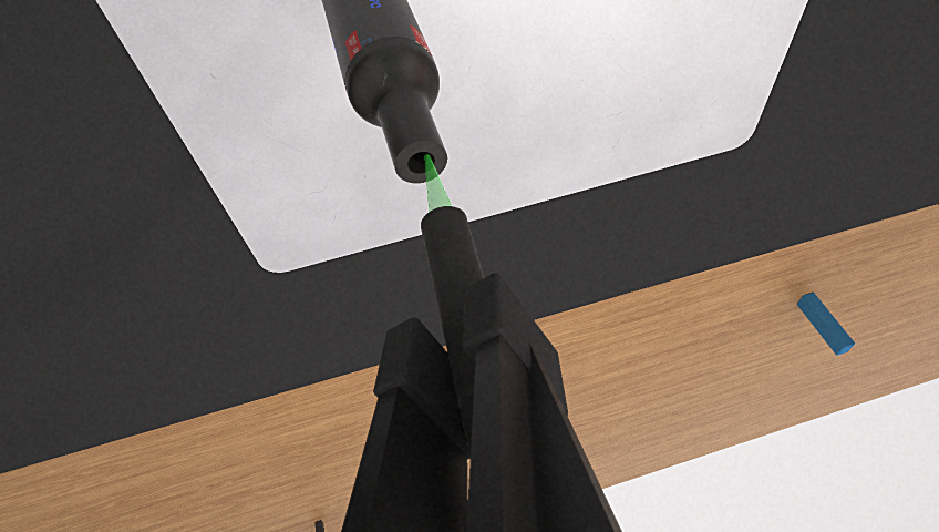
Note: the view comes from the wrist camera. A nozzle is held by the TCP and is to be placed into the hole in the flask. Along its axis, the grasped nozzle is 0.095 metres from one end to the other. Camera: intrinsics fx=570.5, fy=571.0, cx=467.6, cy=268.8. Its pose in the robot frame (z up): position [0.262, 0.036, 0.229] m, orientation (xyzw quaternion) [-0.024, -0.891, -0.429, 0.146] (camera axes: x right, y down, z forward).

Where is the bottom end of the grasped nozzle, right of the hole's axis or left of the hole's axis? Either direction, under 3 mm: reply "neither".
neither

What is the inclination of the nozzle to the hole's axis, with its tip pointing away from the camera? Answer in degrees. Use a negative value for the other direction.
0.9

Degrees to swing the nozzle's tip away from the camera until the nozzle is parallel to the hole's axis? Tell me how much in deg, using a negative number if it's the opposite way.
-0.9

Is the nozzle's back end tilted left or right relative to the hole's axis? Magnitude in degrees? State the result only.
4.2 degrees left

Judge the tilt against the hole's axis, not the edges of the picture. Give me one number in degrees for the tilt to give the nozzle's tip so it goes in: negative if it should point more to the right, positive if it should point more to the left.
+4.2°

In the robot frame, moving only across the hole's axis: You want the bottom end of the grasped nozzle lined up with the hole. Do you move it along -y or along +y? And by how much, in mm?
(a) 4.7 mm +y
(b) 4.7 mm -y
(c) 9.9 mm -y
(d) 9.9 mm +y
a

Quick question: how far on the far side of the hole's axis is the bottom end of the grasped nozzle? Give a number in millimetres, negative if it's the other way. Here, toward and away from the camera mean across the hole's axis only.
-4.4

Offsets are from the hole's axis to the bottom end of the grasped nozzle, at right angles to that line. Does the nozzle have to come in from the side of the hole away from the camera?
No

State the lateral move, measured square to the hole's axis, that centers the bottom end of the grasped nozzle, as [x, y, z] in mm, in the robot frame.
[0.5, 4.7, 0.0]

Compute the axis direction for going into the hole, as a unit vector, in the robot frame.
[0.00, 0.00, -1.00]

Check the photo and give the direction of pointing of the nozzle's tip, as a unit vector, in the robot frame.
[-0.08, -0.01, -1.00]
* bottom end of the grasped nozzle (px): (427, 156)
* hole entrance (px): (421, 162)
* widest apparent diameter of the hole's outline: 28 px
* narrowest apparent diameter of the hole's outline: 21 px
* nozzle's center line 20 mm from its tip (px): (442, 215)
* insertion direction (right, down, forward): [-0.28, -0.76, 0.59]
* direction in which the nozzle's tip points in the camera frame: [-0.21, -0.77, 0.60]
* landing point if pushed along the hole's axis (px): (423, 147)
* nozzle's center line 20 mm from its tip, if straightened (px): (448, 214)
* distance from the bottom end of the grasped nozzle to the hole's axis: 4.8 mm
